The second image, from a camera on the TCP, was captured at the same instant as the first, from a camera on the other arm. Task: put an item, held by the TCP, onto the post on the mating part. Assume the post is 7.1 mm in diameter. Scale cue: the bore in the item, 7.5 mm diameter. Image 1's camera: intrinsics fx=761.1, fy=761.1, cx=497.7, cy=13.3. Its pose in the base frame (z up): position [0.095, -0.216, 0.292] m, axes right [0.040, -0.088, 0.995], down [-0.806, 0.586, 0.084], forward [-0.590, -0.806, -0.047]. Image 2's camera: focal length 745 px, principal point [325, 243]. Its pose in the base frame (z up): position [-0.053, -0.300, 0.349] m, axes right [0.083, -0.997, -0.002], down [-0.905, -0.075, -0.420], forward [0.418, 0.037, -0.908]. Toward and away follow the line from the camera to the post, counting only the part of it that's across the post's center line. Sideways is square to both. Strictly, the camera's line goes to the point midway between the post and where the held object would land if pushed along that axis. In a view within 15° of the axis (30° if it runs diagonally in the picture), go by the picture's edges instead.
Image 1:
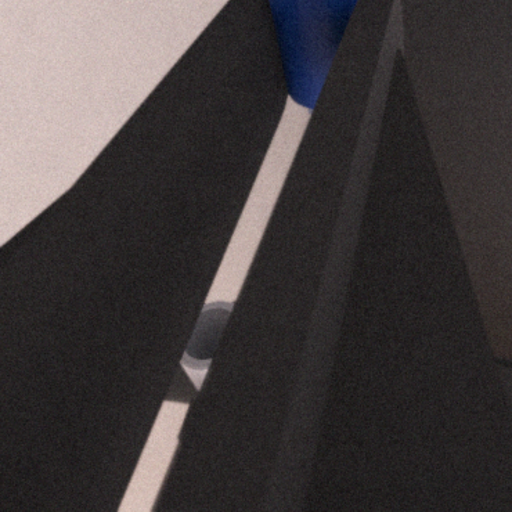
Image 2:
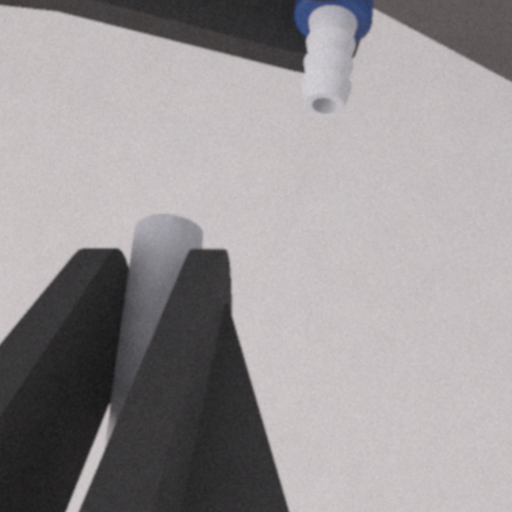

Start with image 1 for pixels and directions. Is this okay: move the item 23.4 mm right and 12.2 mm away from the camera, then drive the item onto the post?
Not yet. Tilt the item's back end 4 degrees left and 3 degrees towards the camera, pivoting on its leading end. Then make that move, and guide it straight on.

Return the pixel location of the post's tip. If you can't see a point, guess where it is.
[341, 158]

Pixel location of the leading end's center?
[210, 333]

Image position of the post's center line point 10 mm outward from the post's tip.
[348, 202]

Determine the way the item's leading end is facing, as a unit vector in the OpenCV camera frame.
[-0.02, -0.76, -0.65]

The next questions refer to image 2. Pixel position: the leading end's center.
[169, 230]

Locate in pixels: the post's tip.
[324, 105]

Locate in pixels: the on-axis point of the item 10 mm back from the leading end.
[162, 291]

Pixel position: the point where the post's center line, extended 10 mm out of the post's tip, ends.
[318, 167]

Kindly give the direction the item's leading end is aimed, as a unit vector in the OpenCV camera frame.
[0.00, -0.88, 0.47]

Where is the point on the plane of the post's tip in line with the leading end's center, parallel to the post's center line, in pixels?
[184, 153]

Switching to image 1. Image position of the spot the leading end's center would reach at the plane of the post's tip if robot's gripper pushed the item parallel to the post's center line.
[188, 274]

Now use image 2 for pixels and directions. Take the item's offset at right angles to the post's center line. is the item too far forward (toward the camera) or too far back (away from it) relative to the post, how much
too far back, 18.2 mm

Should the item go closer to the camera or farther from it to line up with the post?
Closer
